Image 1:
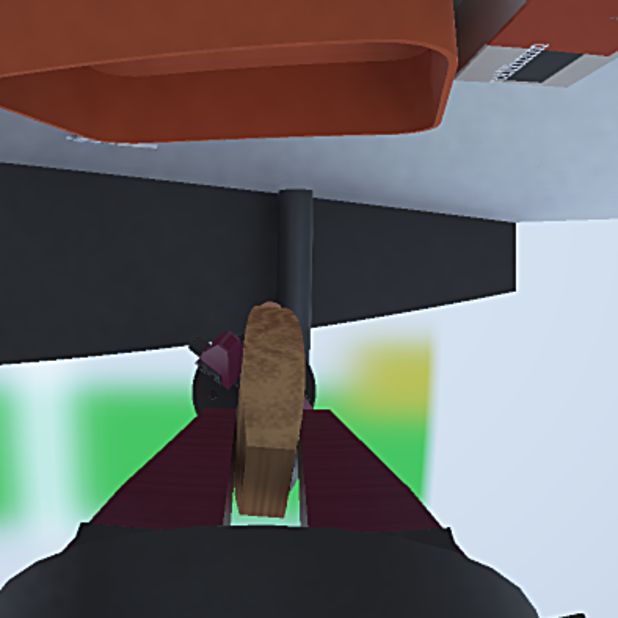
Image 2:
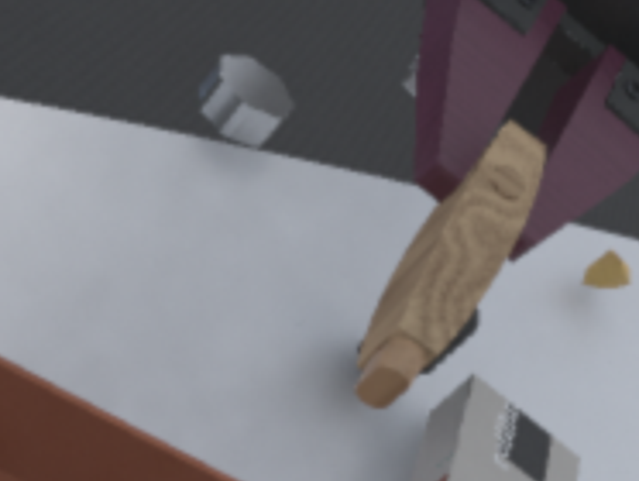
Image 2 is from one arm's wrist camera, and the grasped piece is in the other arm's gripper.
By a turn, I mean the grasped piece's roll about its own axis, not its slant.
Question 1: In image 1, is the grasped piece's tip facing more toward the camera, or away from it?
away
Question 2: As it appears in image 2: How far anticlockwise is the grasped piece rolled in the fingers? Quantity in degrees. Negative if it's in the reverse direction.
+5.1
